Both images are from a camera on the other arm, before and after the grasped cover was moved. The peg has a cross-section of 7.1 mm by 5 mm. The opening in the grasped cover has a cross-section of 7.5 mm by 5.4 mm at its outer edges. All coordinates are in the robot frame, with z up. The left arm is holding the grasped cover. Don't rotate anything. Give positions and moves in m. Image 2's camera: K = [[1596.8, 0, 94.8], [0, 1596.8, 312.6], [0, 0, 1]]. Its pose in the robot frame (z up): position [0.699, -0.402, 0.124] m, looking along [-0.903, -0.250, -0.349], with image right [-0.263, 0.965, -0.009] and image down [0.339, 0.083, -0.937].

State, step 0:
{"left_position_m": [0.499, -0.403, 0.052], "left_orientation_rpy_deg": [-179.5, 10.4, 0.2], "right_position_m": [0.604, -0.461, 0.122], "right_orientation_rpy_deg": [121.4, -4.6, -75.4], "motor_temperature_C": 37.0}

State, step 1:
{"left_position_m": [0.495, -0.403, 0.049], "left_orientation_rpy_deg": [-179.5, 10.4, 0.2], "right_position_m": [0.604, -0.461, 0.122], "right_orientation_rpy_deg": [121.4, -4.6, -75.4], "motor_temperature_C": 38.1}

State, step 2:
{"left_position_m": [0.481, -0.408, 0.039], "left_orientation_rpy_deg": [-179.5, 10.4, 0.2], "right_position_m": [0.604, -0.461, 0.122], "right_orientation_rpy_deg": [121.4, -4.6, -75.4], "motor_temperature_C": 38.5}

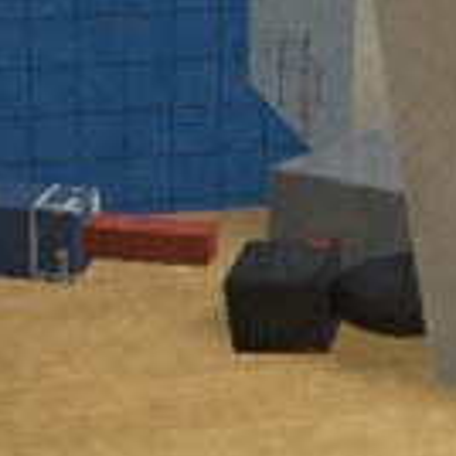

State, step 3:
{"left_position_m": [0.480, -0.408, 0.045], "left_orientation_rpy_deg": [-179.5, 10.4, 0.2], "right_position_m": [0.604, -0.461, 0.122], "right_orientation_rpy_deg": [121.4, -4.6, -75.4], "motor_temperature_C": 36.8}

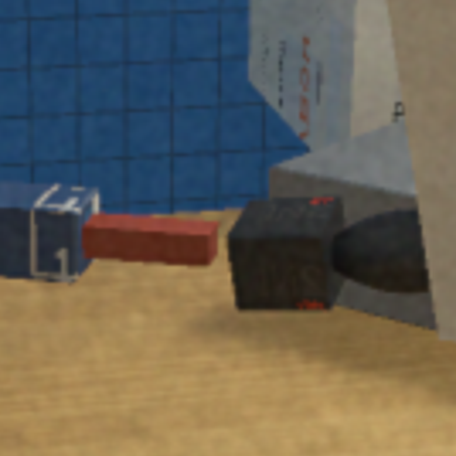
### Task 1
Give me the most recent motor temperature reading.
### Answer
36.8 C
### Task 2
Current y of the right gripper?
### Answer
-0.461 m
